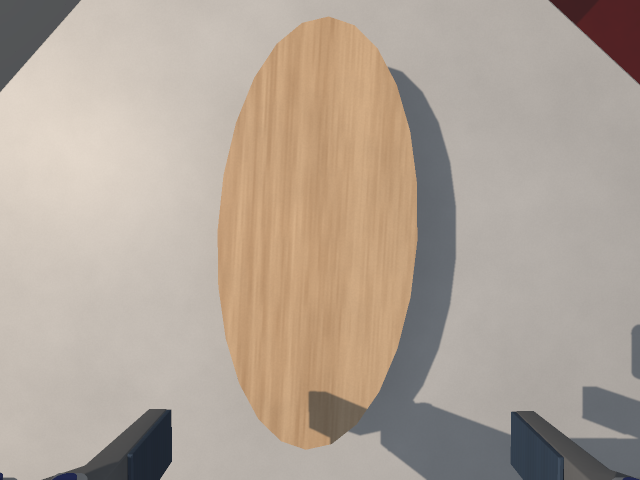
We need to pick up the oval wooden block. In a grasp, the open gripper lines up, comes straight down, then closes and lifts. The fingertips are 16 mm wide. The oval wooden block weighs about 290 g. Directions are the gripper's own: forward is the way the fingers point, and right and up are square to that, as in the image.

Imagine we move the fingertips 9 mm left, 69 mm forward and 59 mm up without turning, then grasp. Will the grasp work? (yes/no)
yes

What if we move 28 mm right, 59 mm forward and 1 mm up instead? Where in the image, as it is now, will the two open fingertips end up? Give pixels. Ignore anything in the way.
[287, 366] and [515, 367]

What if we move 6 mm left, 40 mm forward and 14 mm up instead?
[193, 348] and [448, 349]

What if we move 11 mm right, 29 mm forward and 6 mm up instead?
[232, 379] and [506, 380]

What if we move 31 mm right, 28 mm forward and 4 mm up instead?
[287, 385] and [563, 387]

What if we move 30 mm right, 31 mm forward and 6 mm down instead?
[285, 409] and [556, 411]
